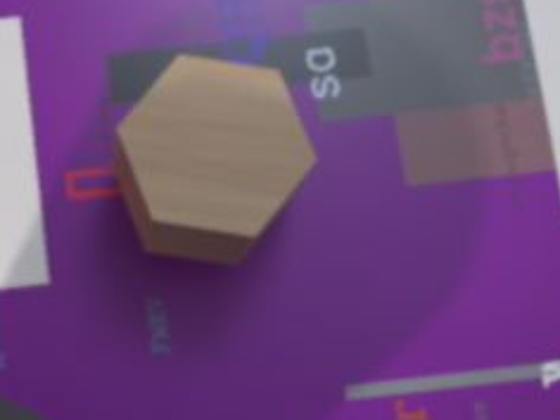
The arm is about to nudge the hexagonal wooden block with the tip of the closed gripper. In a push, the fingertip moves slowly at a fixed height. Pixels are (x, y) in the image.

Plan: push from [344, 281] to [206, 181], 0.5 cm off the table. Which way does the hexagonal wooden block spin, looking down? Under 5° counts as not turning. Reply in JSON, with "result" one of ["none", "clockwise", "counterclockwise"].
{"result": "none"}
